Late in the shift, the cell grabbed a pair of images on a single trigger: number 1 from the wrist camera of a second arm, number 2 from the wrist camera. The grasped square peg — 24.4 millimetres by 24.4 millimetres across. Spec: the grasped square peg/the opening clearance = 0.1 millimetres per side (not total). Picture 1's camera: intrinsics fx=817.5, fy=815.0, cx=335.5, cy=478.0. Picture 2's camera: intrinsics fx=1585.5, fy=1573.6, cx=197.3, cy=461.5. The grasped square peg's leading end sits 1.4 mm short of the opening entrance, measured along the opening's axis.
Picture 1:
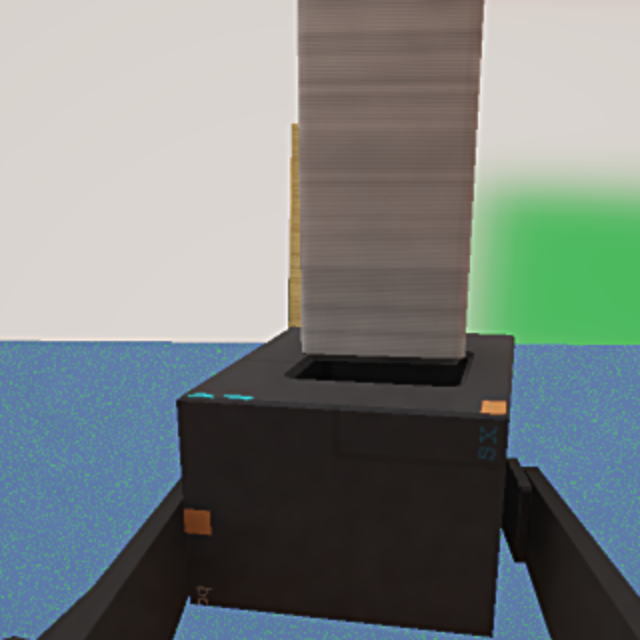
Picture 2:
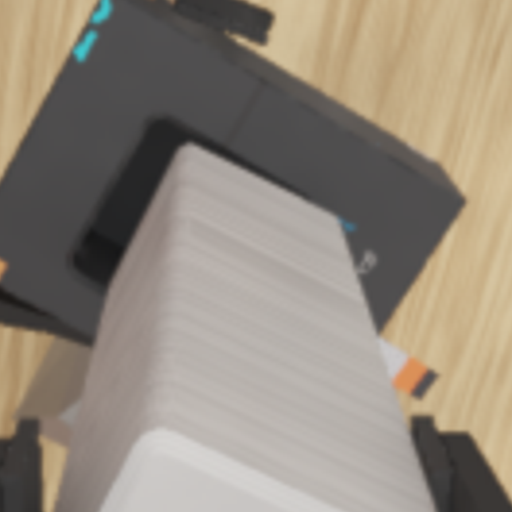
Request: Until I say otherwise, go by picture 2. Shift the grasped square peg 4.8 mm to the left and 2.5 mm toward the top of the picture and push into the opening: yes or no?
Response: No. Twist the grasped square peg 4 degrees clockwise, as seen from its tail end. Then make that move, and slide it straight in.
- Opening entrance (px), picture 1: (384, 363)
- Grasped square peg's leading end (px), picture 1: (388, 348)
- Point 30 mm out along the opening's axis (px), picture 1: (389, 157)
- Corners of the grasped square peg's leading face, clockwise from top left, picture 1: (331, 334), (457, 337), (456, 364), (308, 360)
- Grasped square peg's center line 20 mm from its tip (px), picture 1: (391, 218)
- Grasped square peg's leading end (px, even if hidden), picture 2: (223, 257)
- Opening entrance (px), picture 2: (188, 237)
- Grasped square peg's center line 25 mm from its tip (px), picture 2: (223, 304)
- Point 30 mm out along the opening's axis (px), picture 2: (184, 292)
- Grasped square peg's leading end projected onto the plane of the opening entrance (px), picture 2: (223, 255)
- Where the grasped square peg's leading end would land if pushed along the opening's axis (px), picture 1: (388, 356)
